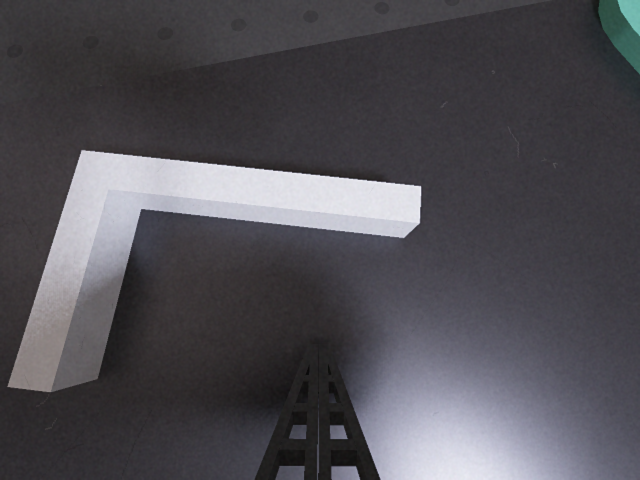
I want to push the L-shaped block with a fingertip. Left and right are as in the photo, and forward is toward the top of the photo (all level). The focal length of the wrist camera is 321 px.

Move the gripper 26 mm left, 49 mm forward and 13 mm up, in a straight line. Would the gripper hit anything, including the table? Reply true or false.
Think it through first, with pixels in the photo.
Path of the gripper's tip: (318, 348) to (252, 219)
Height above the table: 8 mm to 21 mm
Nothing is in the way.
Answer: false
